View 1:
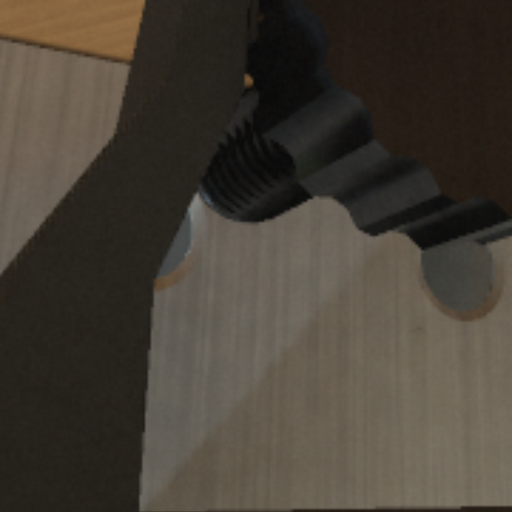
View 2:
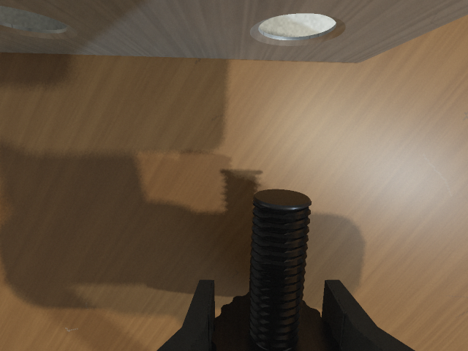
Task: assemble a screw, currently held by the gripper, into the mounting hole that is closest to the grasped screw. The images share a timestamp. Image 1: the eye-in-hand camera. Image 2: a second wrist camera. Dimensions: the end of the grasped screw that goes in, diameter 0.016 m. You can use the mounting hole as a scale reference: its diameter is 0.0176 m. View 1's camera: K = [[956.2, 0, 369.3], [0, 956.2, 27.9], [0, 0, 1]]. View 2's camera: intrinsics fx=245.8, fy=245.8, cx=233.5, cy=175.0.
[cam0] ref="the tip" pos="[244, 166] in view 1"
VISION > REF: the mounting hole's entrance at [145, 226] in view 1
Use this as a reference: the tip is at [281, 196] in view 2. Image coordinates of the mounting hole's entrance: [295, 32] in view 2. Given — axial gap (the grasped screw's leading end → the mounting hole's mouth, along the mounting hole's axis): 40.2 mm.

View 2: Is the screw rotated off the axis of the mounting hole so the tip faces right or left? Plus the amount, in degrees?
left, 1°
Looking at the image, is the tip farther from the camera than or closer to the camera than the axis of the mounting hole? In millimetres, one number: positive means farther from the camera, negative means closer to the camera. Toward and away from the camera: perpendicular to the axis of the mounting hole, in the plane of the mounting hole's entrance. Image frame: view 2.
0
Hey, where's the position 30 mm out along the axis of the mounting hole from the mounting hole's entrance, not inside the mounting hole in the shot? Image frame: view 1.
[212, 182]
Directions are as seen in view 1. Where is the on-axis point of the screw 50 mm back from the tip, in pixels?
[453, 29]
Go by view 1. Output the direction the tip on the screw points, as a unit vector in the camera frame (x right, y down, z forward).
[-0.49, 0.37, 0.79]
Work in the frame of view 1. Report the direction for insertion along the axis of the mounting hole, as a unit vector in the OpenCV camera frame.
[-0.50, 0.37, 0.78]
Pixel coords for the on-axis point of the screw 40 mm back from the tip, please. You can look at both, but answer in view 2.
[273, 321]
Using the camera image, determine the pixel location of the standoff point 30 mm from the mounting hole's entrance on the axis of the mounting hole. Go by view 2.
[286, 158]
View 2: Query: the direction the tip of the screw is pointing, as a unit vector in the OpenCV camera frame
[0.02, -0.98, -0.22]
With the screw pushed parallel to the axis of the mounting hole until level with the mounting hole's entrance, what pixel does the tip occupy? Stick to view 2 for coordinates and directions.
[293, 32]
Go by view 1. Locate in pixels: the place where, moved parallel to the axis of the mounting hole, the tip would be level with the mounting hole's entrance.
[148, 228]
